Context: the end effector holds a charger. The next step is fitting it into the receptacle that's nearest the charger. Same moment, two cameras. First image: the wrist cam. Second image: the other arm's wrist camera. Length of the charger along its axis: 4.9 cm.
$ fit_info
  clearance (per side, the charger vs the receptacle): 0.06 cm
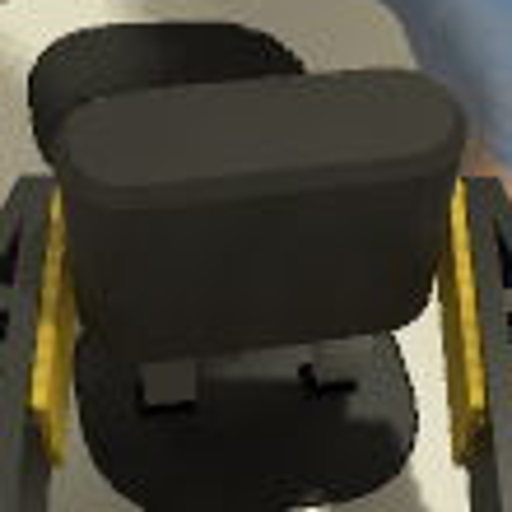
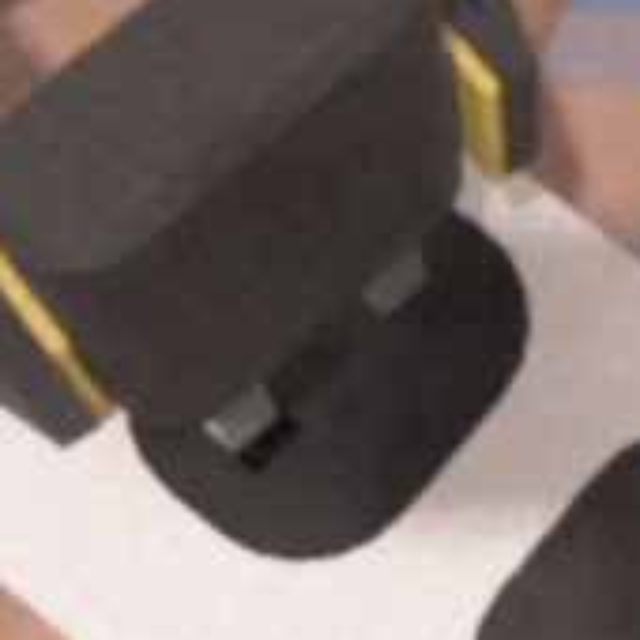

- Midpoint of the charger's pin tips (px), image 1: (253, 380)
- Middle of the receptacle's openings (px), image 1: (247, 388)
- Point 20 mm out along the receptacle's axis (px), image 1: (274, 303)
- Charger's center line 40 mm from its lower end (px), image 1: (261, 184)
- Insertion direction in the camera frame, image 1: [-0.23, 0.61, 0.76]
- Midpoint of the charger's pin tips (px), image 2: (319, 355)
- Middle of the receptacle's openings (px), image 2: (328, 358)
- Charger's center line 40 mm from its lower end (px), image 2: (231, 130)
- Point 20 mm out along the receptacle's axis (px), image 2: (267, 282)
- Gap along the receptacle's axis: 2.1 mm
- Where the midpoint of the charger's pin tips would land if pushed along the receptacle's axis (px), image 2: (325, 362)
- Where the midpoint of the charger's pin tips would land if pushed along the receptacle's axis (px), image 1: (251, 388)
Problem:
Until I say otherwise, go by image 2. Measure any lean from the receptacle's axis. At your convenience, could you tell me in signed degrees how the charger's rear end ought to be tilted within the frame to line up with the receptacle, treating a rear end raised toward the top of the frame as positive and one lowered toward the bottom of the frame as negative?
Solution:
-5°
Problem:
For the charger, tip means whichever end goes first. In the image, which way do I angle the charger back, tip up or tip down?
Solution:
Tip up
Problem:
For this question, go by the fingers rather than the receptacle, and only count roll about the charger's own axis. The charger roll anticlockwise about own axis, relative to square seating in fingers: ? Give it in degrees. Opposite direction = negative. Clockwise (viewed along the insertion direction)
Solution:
+10
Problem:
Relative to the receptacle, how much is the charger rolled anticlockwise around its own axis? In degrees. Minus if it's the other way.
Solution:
-4
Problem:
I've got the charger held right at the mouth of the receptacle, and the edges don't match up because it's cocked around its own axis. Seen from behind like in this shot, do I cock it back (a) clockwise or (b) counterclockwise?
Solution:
b
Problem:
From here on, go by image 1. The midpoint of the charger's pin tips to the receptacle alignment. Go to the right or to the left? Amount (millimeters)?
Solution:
Left, 0.4 mm
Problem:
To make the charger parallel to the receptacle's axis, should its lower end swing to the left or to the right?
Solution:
Left
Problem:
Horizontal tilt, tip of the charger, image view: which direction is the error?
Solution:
Right
